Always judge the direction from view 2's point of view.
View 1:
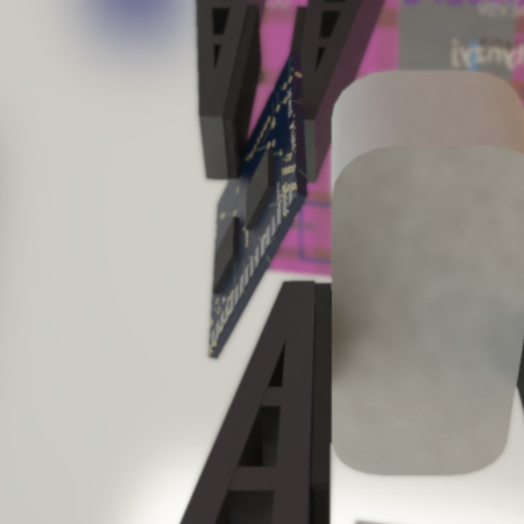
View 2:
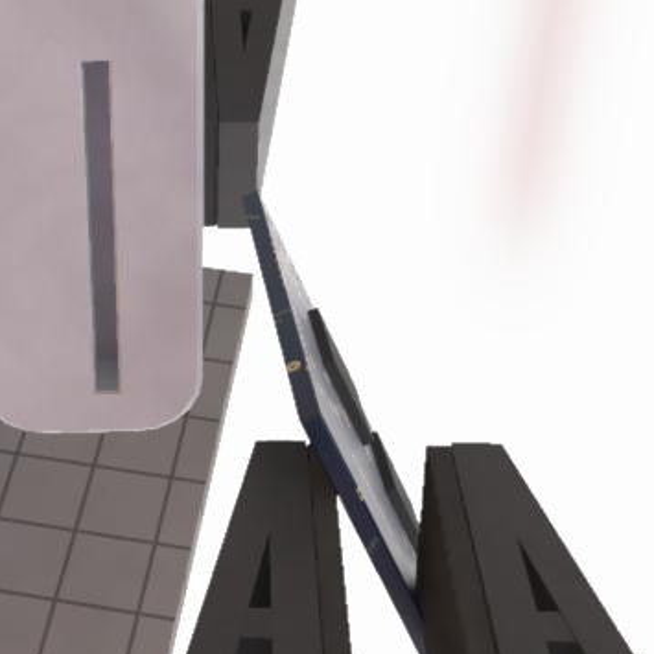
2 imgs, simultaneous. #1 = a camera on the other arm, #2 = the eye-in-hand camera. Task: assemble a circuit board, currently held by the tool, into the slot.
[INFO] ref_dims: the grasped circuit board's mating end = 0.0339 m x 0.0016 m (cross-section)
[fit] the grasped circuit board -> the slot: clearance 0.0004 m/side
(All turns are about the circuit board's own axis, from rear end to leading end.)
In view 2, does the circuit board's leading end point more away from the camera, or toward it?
away
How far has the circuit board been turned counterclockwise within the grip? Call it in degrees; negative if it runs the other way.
24.4
